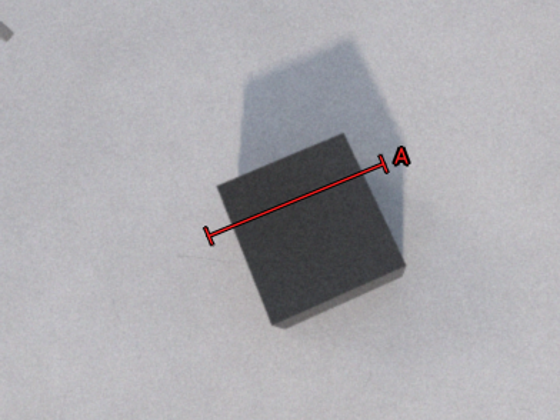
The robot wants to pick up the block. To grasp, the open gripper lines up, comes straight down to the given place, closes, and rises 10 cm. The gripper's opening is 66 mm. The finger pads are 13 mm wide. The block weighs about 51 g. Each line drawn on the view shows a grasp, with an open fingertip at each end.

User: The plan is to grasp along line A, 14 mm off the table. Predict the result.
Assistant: It's held firmly, and lifts cleanly.
